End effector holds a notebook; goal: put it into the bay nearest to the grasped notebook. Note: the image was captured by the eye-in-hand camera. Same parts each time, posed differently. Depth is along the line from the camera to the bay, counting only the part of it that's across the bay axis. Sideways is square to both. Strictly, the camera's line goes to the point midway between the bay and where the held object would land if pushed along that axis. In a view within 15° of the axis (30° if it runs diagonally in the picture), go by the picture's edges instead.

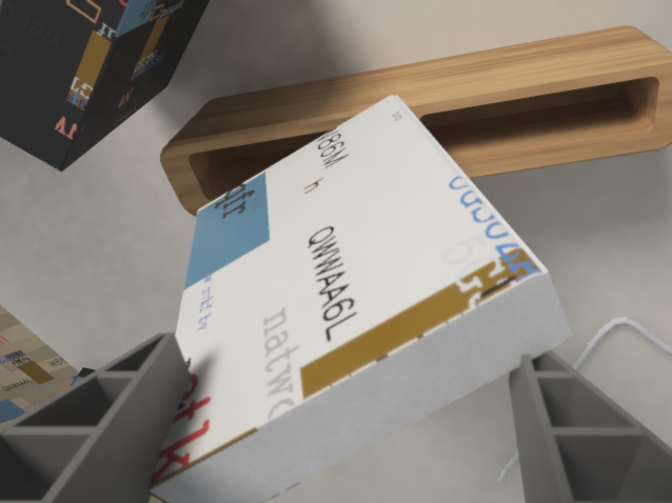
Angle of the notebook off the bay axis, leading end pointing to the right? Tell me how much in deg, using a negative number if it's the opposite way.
-12
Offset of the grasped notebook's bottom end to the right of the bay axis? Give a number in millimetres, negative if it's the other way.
4

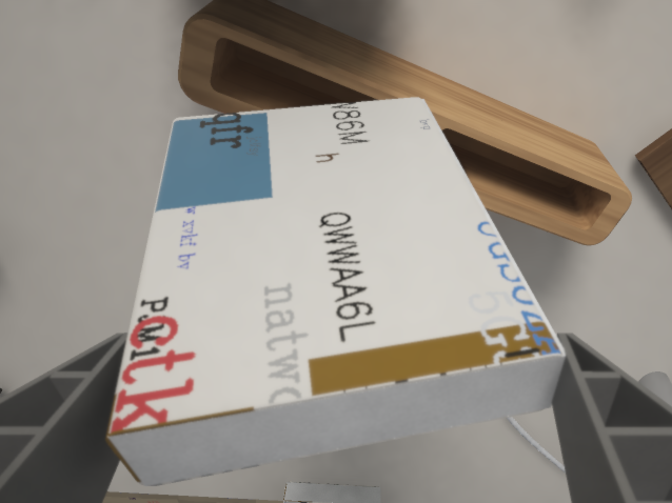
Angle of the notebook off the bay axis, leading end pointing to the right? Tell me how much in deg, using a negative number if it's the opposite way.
-12
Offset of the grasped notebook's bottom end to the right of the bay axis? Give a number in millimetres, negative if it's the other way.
-4

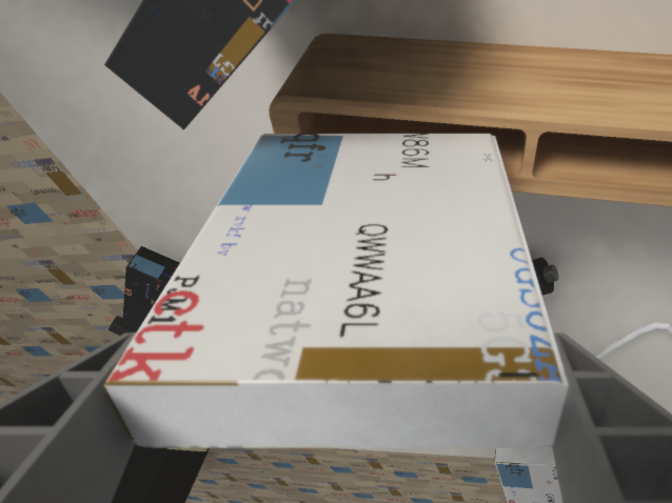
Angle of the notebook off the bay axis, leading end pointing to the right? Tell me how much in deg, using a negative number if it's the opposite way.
-5
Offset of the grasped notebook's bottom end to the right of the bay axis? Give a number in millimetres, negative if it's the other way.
-10

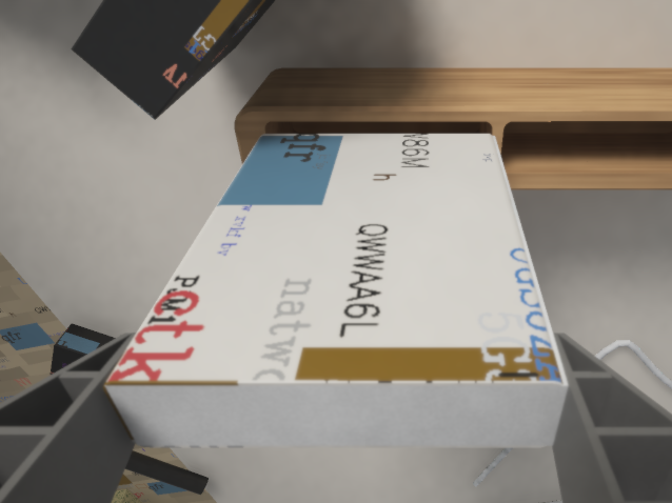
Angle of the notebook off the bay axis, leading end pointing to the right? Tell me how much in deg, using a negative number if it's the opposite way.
0
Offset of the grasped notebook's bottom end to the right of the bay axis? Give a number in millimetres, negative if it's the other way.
0

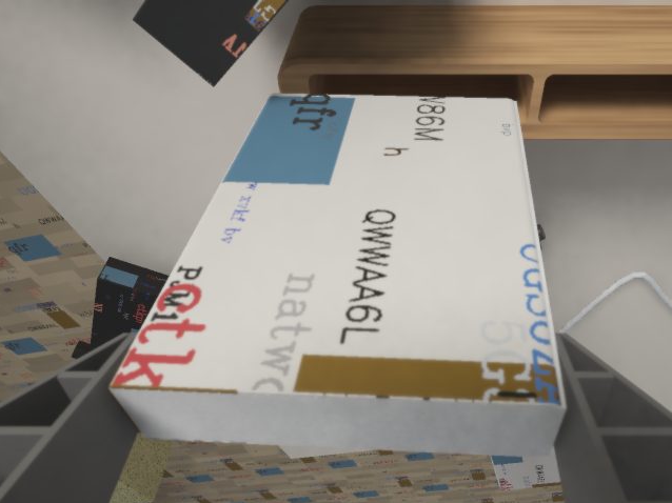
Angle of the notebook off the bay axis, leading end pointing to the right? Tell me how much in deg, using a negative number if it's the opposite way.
3
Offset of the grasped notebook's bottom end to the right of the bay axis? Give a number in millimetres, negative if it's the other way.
-11

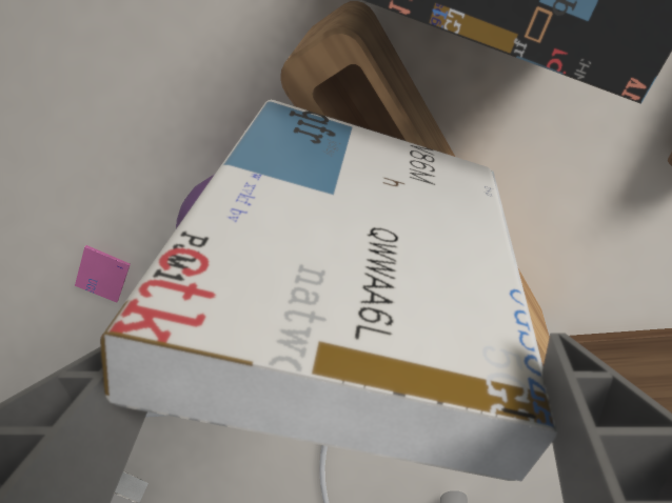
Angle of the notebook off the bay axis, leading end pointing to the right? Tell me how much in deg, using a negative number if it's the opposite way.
0
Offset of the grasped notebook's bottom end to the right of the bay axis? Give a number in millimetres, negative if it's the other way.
-8

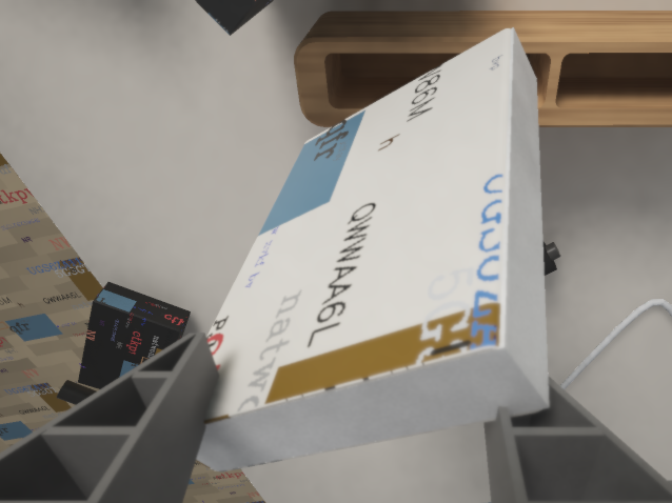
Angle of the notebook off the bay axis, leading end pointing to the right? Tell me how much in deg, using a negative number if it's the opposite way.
8
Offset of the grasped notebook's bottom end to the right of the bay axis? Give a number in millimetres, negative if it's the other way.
-10
